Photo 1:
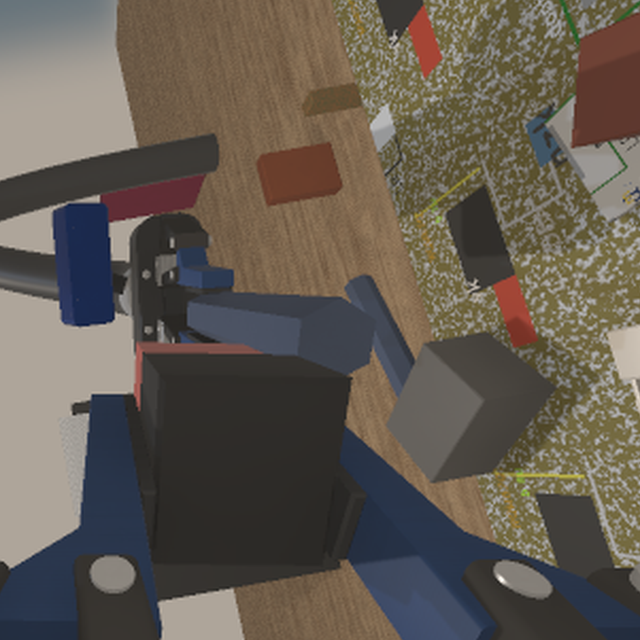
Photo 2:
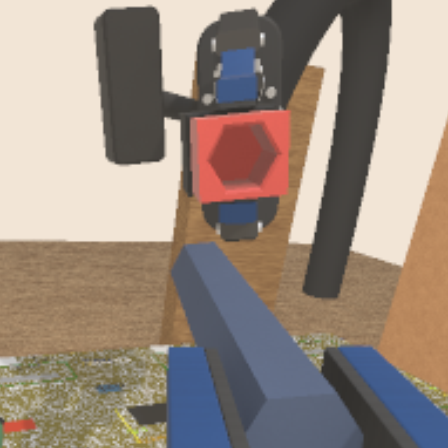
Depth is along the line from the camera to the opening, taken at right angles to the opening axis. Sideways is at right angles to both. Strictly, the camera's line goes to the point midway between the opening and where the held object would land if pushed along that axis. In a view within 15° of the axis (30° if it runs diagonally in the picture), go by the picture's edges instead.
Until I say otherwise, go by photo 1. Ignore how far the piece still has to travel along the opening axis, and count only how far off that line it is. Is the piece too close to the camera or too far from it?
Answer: Too far
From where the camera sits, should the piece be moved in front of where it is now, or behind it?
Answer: in front
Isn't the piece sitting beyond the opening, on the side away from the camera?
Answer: Yes
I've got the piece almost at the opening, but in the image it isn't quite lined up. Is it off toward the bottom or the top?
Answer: top
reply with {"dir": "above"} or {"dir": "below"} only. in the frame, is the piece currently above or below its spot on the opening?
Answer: {"dir": "above"}
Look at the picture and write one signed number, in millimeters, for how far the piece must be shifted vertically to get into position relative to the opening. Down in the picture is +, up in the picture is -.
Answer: +28.6 mm
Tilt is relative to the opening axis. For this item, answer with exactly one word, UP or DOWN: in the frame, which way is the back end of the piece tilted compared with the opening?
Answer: DOWN
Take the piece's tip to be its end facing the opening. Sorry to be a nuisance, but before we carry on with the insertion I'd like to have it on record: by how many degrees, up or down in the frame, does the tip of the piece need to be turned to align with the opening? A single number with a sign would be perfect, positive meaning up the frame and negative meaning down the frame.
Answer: -2°
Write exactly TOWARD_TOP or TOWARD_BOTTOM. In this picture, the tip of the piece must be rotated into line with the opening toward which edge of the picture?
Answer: TOWARD_BOTTOM
